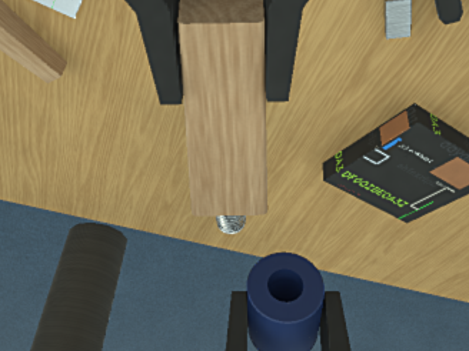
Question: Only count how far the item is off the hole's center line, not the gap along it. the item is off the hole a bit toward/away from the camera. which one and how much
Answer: away, 20.9 mm

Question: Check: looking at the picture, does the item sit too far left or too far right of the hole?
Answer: Too far left

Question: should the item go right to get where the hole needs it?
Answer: yes

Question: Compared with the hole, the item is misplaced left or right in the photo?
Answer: Left

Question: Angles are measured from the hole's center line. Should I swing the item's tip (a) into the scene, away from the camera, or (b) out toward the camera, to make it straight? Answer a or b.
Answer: b

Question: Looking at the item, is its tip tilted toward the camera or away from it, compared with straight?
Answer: away
